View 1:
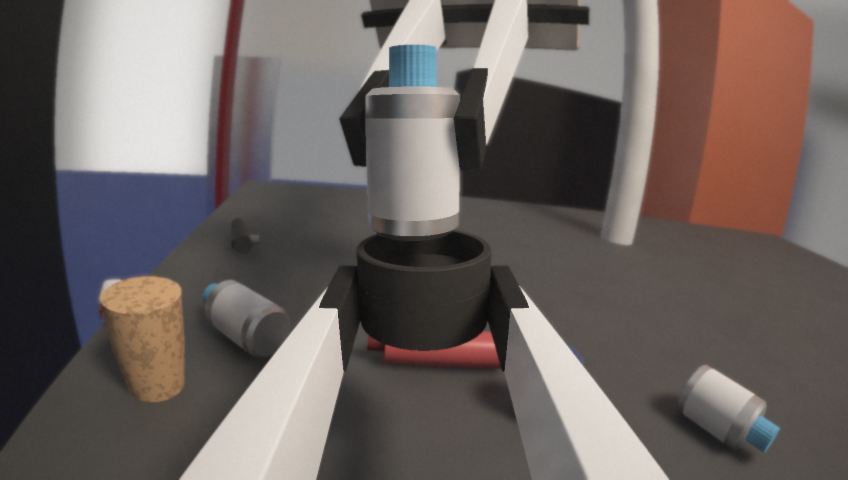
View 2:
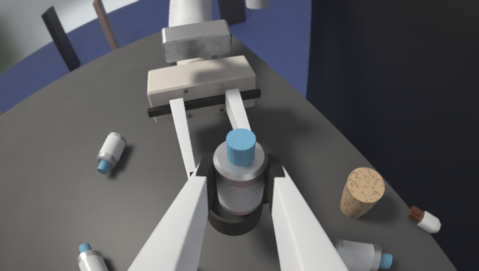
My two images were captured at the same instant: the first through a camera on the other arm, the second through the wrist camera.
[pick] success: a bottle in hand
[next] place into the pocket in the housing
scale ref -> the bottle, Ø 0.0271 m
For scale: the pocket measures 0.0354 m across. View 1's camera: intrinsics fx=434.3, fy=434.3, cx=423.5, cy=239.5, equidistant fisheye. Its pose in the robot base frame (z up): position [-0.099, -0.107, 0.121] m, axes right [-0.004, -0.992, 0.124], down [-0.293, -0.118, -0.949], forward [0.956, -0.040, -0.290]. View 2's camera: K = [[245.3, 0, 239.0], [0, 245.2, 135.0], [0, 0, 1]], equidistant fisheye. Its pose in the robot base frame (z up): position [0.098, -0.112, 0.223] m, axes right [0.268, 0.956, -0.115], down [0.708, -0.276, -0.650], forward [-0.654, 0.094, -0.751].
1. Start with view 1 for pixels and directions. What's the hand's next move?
Shift the bottle 3.1 mm to the right and 4.7 mm nearer to the camera. Then push it straight in.
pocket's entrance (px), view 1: [424, 245]
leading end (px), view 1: [413, 229]
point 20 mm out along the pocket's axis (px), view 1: [424, 178]
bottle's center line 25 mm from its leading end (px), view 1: [413, 146]
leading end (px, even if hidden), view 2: [240, 196]
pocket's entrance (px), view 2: [233, 194]
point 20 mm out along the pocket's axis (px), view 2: [232, 177]
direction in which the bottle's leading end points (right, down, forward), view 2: [0.00, 0.68, 0.73]
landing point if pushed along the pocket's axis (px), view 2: [240, 199]
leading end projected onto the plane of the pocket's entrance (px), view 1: [413, 240]
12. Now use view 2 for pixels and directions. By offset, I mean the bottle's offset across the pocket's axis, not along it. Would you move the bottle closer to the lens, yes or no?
No
